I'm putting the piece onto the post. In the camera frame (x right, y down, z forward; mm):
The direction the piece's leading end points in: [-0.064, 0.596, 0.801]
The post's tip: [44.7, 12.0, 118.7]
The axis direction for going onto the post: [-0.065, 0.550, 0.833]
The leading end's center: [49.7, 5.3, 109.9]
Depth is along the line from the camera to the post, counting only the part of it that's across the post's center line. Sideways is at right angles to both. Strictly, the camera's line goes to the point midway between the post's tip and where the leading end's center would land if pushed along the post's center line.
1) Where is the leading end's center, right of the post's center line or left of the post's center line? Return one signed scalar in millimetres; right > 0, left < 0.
+2.5
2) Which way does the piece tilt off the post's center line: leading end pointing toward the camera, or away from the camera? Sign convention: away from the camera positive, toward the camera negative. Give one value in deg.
-2
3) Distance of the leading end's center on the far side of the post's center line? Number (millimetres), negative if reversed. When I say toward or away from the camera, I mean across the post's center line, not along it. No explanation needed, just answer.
+3.5
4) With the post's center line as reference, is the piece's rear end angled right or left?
Left
